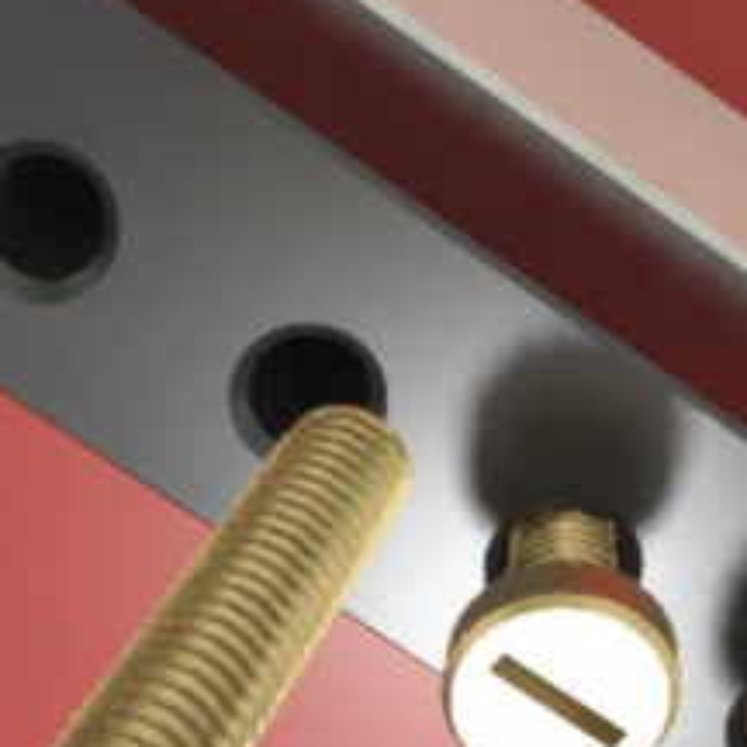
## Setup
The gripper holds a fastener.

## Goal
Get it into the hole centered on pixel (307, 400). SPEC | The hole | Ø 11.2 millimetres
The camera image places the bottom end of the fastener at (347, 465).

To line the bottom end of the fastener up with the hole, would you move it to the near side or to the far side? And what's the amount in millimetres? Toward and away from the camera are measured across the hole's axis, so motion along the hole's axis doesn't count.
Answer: 9.9 mm to the far side
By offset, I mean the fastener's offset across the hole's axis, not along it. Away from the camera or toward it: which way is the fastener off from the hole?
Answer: toward
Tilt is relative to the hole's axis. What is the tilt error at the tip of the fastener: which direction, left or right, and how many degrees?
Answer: Right, 10.9°
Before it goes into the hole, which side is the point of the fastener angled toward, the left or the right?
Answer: It's angled toward the right.
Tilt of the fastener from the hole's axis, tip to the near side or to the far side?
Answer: Near side
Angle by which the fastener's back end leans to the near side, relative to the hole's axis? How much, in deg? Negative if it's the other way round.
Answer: -5.2
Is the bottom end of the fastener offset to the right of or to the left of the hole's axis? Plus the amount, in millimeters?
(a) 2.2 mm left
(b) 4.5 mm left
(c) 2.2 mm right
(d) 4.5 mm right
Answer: d
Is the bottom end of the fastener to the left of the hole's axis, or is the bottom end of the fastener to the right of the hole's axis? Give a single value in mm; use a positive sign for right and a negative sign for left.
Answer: 4.5
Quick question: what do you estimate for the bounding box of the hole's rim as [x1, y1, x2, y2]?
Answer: [245, 339, 370, 458]
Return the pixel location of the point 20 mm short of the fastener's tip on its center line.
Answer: (252, 605)
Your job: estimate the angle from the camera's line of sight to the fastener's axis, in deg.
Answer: 31.8
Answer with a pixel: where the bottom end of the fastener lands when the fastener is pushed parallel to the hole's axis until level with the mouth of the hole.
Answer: (386, 306)
